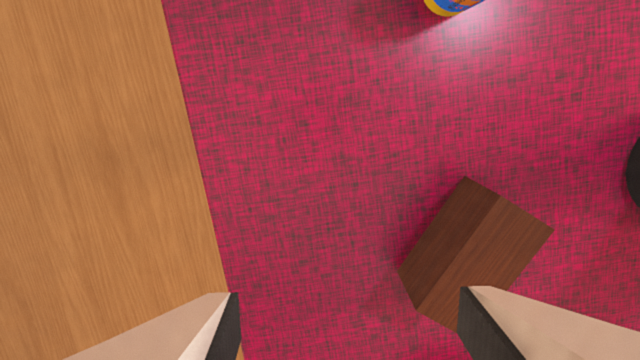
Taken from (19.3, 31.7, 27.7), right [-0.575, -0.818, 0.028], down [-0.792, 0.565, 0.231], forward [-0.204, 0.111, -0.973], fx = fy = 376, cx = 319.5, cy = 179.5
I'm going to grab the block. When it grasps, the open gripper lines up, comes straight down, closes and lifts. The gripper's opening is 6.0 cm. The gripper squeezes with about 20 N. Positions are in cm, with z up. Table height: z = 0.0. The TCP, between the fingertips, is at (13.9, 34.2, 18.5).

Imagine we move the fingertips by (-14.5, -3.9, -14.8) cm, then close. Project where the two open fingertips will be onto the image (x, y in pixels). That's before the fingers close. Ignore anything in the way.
(442, 312) and (524, 310)

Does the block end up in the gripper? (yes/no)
no
